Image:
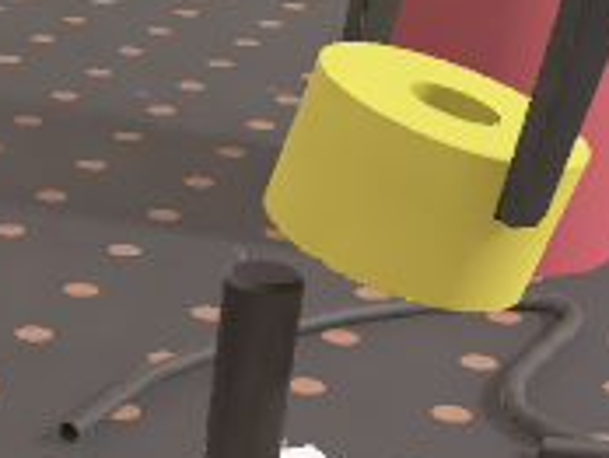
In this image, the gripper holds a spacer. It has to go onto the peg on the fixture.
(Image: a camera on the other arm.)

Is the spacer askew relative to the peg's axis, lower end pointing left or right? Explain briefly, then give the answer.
Lower end at (392, 245)
10 mm back along its center line: (425, 170)
If it were straight, that would be at (405, 165)
The difference has a component of 20.2 px right
At about 8.27 px/mm, that's 20.2 / 8.27 = 2.4 mm
Its tail end leans asin(2.4 / 10) = 14° that way, so its lower end points left
Answer: Left

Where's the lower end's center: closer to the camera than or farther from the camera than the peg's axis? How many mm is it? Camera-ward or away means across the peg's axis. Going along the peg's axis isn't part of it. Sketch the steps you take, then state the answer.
Lower end at (392, 245), peg at (265, 271)
Gap along the axis ≈ 6.2 mm
Pushed straight on, it lands at (384, 293)
Its miss has a component of 8.7 px closer to the camera
Scale that way ≈ 2.65 px/mm
Offset = 8.7 / 2.65 = 3.3 mm
Answer: Closer, 3.3 mm

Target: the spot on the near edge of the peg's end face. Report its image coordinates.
(263, 283)

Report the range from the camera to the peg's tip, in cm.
26.3 cm

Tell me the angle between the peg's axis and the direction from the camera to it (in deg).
71°

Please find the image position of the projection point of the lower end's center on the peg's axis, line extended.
(271, 224)
